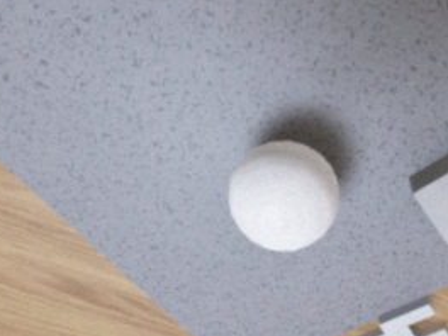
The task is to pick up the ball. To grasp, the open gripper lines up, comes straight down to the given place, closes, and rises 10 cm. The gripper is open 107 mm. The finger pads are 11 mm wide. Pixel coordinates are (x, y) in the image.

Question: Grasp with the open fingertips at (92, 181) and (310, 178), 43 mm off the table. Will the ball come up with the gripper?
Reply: No
